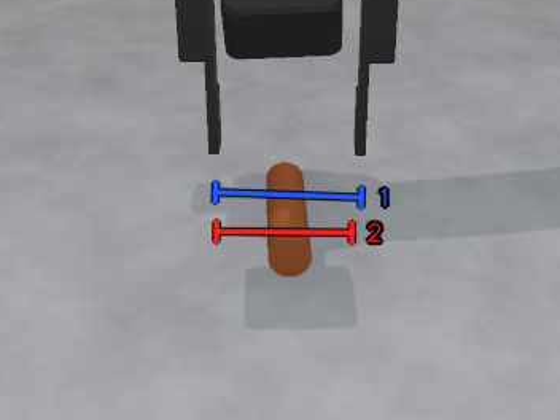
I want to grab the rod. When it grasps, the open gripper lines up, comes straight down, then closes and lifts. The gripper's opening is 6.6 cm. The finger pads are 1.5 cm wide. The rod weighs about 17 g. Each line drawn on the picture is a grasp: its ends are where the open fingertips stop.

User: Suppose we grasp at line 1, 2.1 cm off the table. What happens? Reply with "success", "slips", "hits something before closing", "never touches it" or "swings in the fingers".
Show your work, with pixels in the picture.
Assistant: Open fingertips: [215, 192] and [361, 197]
Way in: clear.
Between the pads: nothing. They close 0.2 cm short of it.
Answer: never touches it
